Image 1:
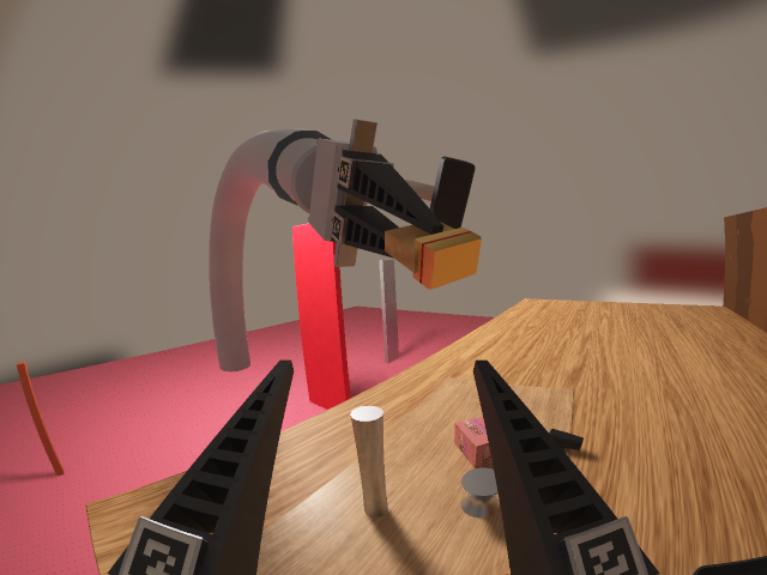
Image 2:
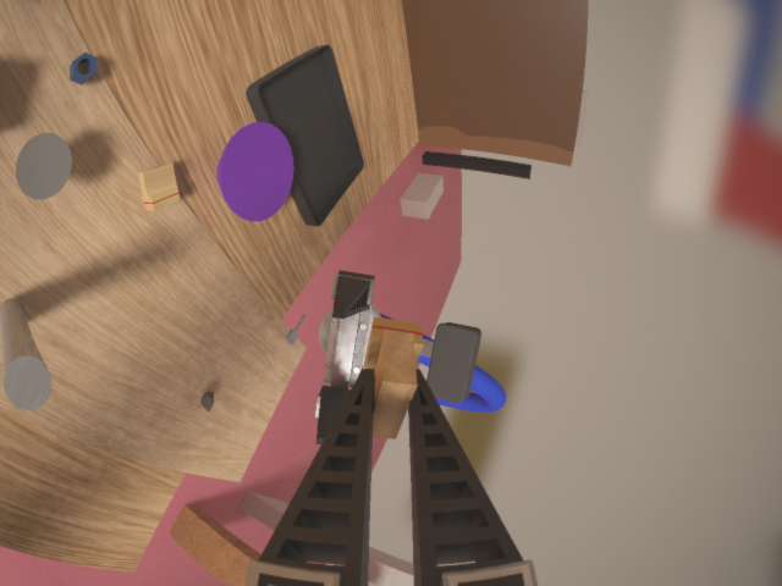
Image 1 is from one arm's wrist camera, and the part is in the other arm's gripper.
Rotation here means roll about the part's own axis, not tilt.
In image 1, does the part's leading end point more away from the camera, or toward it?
Toward
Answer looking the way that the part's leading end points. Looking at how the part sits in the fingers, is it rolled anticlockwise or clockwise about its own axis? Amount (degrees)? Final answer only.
11 degrees clockwise
